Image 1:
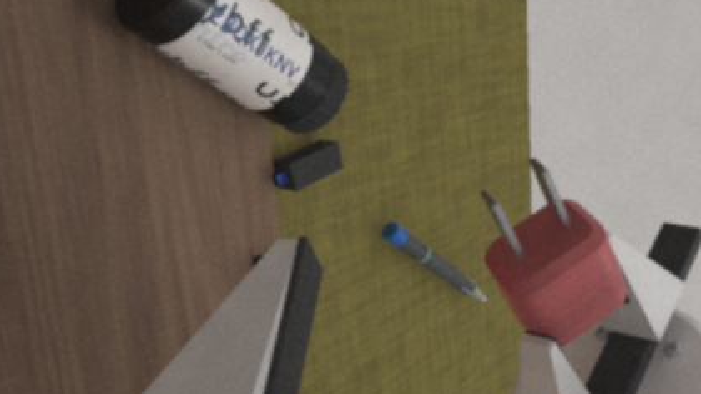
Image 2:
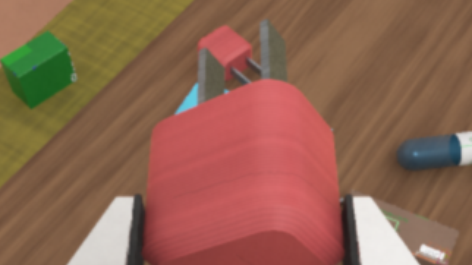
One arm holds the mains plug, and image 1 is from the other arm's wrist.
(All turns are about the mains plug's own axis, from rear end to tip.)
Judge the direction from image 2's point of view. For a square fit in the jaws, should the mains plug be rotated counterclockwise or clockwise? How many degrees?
Clockwise, 32°

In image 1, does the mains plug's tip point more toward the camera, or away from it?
Toward

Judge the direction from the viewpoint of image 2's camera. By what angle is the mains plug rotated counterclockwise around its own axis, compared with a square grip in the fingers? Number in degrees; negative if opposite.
+32
